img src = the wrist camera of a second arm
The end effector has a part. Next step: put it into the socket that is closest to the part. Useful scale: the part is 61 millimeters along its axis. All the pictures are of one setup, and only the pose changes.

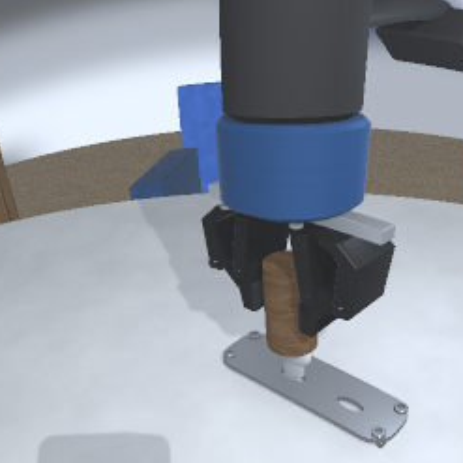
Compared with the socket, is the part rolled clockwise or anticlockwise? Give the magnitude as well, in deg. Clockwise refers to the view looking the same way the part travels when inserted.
0.0°

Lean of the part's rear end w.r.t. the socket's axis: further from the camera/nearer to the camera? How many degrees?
0.0°

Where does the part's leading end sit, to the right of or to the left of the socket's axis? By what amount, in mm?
0.0 mm

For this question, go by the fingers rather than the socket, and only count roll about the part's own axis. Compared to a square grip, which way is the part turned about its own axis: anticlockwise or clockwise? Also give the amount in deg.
0.0°

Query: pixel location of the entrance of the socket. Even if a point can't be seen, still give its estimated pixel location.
(293,374)

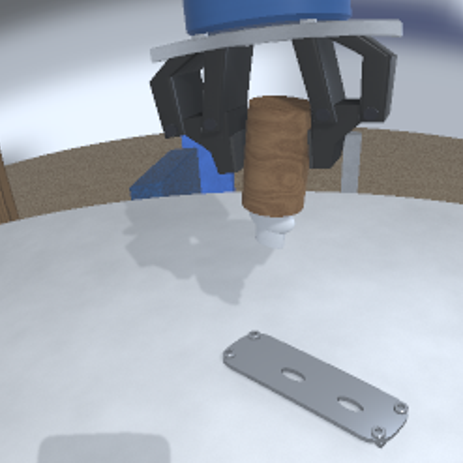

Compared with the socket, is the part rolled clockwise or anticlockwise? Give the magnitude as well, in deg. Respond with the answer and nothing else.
5.5° anticlockwise

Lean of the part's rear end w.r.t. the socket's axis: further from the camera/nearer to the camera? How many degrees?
5.4° nearer

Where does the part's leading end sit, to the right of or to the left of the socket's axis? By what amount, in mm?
8.6 mm left

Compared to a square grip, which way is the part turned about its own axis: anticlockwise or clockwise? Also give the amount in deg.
20.9° clockwise

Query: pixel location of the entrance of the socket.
(293,374)
